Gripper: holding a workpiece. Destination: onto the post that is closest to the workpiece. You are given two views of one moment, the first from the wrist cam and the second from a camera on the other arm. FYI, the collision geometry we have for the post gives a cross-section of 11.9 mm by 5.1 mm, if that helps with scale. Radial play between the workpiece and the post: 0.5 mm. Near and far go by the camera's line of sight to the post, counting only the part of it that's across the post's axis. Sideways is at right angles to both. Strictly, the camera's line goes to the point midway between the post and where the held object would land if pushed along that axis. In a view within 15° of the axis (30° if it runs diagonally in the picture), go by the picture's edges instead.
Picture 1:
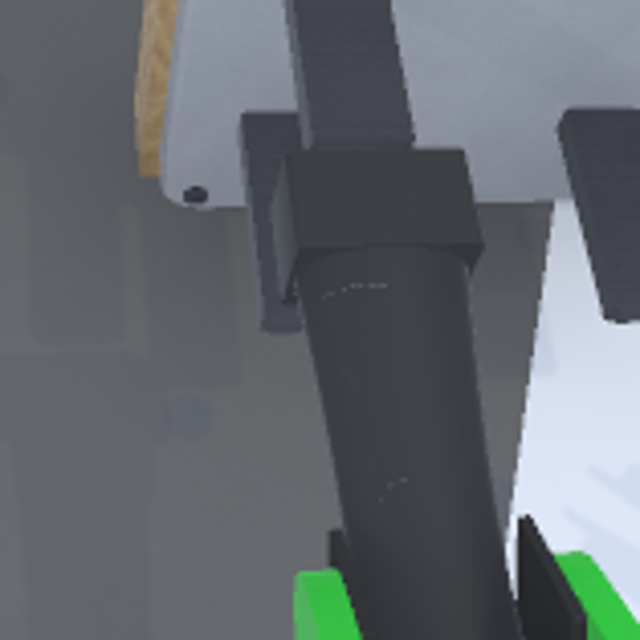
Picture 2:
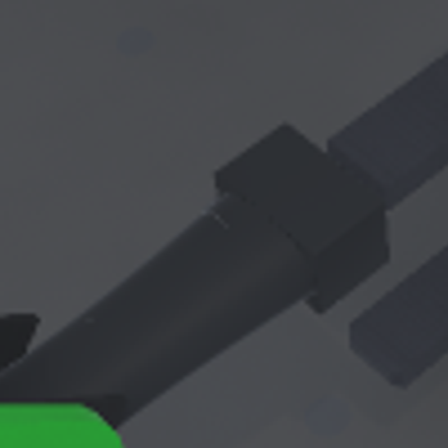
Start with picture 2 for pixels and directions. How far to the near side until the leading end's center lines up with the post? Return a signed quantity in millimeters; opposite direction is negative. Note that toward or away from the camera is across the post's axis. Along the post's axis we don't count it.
0

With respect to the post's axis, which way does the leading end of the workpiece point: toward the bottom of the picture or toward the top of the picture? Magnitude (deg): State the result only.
0°
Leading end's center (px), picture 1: x=365, y=178
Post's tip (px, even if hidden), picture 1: x=361, y=161
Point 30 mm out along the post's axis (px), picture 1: x=401, y=406
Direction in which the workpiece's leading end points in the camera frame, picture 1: [-0.08, -0.83, 0.55]
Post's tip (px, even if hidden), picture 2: x=350, y=180
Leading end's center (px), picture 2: x=338, y=190
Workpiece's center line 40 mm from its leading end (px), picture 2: x=98, y=371
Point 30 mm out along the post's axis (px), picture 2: x=176, y=312
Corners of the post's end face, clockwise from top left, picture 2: x=326, y=156, x=373, y=193, x=374, y=205, x=328, y=168
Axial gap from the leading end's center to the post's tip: 2 mm
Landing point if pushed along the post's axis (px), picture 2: x=351, y=180
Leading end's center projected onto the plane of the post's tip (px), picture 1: x=362, y=161

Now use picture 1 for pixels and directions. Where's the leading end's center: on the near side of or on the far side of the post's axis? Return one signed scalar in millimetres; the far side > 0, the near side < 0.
0
